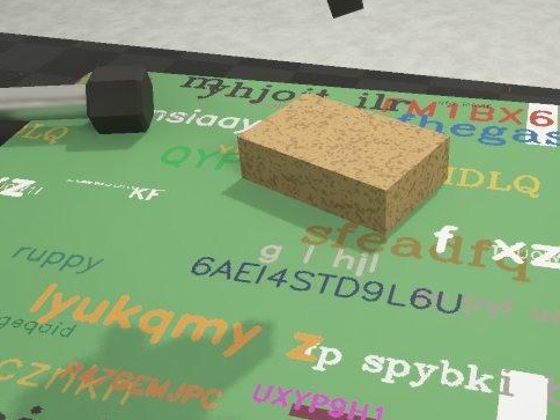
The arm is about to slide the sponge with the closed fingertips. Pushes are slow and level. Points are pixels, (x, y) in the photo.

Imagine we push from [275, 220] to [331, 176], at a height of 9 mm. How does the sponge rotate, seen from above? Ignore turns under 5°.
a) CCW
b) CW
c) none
c
